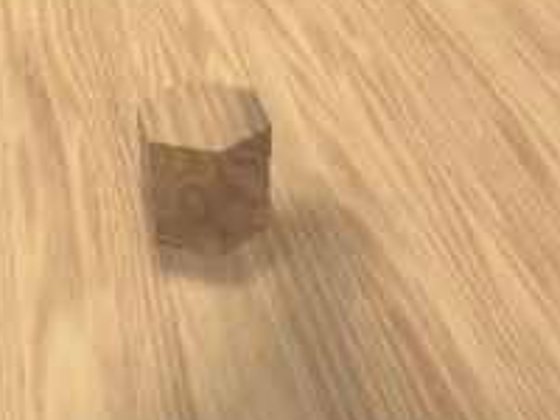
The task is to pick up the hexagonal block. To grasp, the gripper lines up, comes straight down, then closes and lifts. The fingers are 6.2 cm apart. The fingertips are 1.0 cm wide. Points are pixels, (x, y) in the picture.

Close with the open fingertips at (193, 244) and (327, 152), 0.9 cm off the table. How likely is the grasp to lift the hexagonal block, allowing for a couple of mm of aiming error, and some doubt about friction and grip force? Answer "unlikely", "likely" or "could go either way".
could go either way
